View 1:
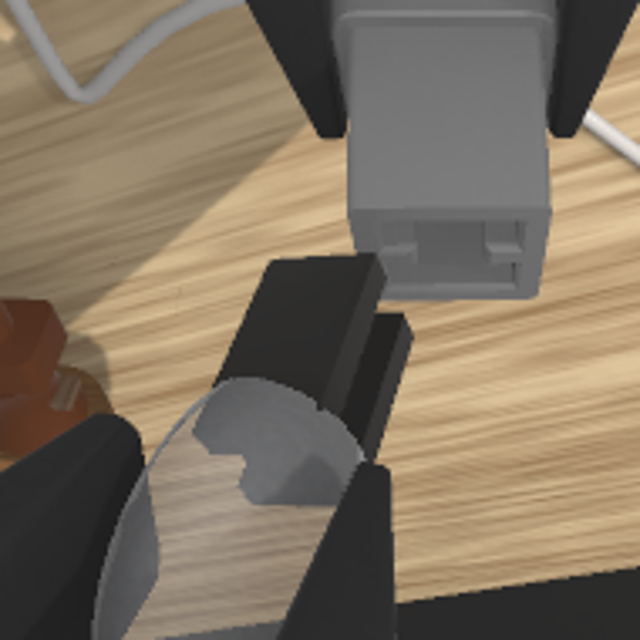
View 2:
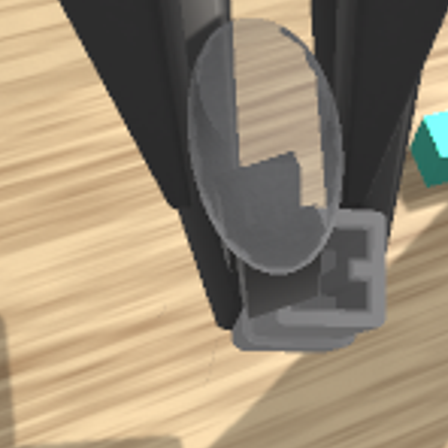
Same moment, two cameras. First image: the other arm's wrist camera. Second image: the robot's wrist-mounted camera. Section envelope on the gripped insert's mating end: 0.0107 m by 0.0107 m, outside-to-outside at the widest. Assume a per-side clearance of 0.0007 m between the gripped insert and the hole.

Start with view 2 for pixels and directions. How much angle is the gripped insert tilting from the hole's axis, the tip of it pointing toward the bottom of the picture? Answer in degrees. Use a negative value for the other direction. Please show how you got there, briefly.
Tip at (271, 277)
30 mm back along its center line: (265, 151)
If it were straight, that would be at (330, 233)
The difference has a component of 82.2 px toward the top of the picture
At about 9.31 px/mm, that's 82.2 / 9.31 = 8.8 mm
Its rear end leans asin(8.8 / 30) = 17° that way, so its tip points toward the bottom of the picture
Final answer: 17
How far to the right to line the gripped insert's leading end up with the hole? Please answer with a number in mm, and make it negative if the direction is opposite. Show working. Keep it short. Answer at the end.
Tip at (271, 277), hole at (331, 267)
Gap along the axis ≈ 2.6 mm
Pushed straight in, it lands at (267, 279)
Its miss has a component of 64.6 px to the left
Scale that way ≈ 6.42 px/mm
Offset = 64.6 / 6.42 = 10.1 mm
Final answer: 10.1
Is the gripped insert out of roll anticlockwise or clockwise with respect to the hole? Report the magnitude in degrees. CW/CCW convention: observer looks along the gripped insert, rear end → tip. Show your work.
Across its tip, its midline runs from (238, 288) to (303, 266)
Matched to the hole, that would run from (236, 278) to (305, 276)
So it's rolled about 18° anticlockwise
Final answer: Anticlockwise, 18°
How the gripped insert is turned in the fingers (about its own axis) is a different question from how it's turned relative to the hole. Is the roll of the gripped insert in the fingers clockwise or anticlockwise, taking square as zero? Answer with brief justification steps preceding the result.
Across its tip, its midline runs from (238, 288) to (303, 266)
Square in the fingers, that would run from (236, 278) to (305, 276)
So it's rolled about 18° anticlockwise
Final answer: Anticlockwise
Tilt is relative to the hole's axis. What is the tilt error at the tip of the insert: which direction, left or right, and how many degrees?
Right, 13°
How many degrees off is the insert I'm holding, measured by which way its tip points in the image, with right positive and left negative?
13°
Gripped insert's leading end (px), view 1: (345, 296)
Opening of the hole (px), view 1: (451, 258)
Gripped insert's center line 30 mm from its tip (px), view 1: (239, 575)
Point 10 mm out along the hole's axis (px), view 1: (454, 358)
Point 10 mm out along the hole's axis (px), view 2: (352, 255)
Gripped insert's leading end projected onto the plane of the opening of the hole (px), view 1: (345, 271)
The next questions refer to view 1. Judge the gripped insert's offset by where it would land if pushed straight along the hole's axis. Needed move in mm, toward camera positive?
2.8 mm
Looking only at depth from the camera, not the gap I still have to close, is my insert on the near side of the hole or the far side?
It's on the far side.
